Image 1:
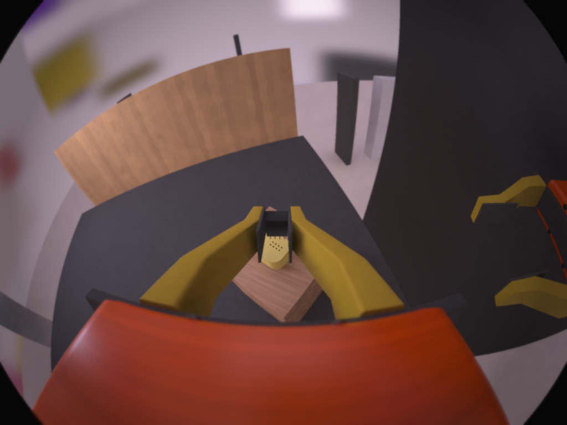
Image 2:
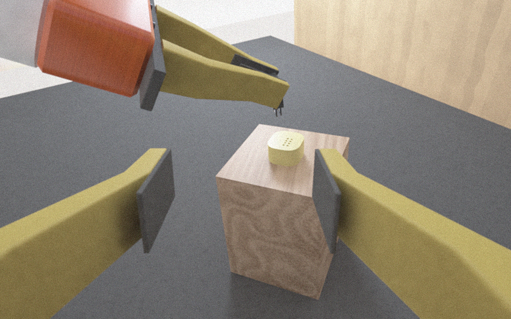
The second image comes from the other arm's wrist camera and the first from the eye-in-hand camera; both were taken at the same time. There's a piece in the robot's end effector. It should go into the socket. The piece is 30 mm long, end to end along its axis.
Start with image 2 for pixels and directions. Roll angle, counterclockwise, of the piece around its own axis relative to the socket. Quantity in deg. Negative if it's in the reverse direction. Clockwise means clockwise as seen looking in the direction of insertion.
38

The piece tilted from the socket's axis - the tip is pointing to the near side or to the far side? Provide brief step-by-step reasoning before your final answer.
If it were straight, the piece would be seen about 63° from end-on
It's seen about 56° from end-on
Its upper end leans 63 - 56 = 7° to the near side, so its tip points to the far side
Answer: Far side

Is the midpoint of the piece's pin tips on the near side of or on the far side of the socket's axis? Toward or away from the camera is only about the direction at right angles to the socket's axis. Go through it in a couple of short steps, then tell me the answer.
Image 2: tip at (276, 112), socket at (287, 142)
Image 1: tip at (277, 236), socket at (276, 246)
Let g be the gap along the axis, d the offset away from image 2's camera, and s the offset to the right in image 2
s ≈ -8.0 mm
In image 2 it looks 23.3 mm out along the axis: 0.85 g + 0.52 d + 0.01 s = 23.3
In image 1 it looks 3.0 mm across the axis (right is positive): -0.85 d + 0.53 s = 3.0
Solving: g = 32.7 mm, d = -8.5 mm
Answer: Near side
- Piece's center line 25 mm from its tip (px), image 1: (276, 219)
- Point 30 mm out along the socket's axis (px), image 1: (271, 227)
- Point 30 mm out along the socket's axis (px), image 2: (287, 109)
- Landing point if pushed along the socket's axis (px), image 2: (278, 147)
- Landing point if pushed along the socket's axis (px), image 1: (282, 255)
